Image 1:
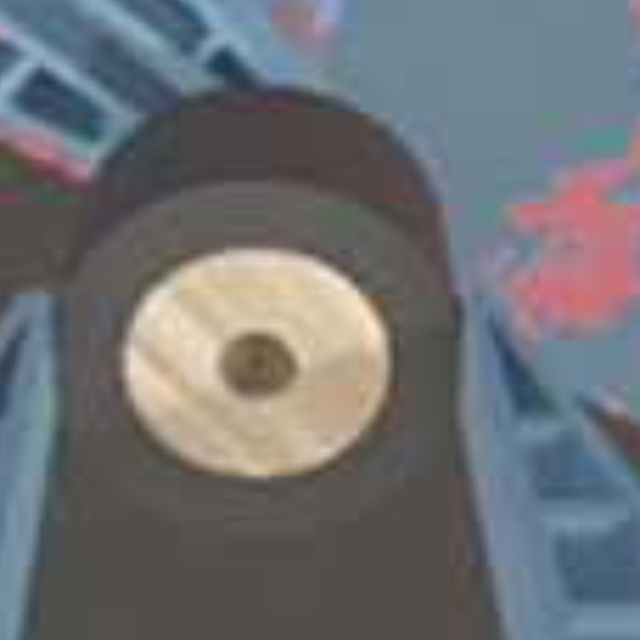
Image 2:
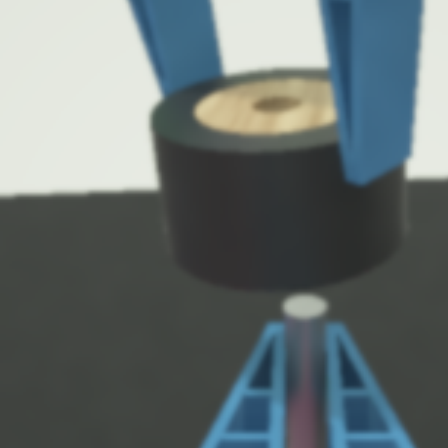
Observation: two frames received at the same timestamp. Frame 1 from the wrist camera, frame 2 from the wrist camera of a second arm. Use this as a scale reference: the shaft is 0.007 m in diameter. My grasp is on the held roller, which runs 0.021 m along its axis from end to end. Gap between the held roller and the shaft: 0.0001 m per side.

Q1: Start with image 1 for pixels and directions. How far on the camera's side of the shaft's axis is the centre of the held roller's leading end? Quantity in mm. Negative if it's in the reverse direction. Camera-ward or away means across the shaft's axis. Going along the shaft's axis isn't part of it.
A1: 3.4
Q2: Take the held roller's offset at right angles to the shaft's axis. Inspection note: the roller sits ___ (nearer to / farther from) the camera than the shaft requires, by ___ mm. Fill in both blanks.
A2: Nearer to, 3.4 mm
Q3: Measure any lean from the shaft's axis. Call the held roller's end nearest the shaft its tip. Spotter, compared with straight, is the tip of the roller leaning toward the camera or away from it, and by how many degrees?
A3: Away from the camera, 2°
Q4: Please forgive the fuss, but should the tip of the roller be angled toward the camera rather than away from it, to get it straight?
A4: Yes
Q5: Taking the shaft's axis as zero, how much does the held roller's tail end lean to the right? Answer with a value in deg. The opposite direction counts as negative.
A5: 3
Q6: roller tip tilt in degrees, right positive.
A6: -3
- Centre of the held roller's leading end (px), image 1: [260, 251]
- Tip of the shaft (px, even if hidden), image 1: [270, 212]
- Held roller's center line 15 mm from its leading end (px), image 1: [257, 331]
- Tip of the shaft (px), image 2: [304, 306]
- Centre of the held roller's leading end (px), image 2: [287, 236]
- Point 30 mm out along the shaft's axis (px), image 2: [302, 130]
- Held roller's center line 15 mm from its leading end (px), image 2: [279, 143]
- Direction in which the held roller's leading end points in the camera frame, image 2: [0.07, 0.87, 0.48]
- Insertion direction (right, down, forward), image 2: [0.01, 0.87, 0.50]
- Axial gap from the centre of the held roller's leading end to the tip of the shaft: 13.8 mm
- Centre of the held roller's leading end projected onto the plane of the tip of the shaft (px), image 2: [289, 314]
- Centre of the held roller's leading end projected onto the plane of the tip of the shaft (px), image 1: [269, 183]
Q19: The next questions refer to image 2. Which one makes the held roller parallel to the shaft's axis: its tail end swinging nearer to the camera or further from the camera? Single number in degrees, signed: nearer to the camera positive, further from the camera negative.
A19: 1
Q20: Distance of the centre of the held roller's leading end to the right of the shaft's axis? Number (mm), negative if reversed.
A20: -2.6
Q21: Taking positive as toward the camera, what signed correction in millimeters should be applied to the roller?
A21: -2.3 mm
